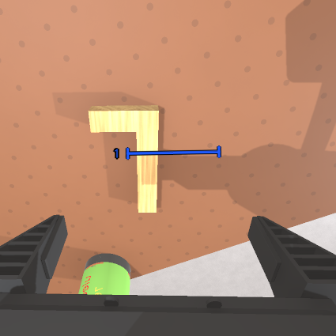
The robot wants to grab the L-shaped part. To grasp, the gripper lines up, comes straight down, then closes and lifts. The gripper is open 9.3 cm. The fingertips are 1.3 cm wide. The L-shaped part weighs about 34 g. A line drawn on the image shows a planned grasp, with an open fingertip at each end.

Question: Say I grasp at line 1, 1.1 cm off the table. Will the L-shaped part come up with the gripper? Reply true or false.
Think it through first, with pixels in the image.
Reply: Open fingertips: (127, 153) and (219, 151)
Way in: clear.
The fingers overlap it by 0.6 cm from their tips.
Width at the pads: 2.0 cm
Once gripped, the pads press on it head-on.
Weight: about 34 g
Center of mass: (138, 152), 0.9 cm horizontally from the middle of where it's gripped
The pads can hold that.
Answer: true
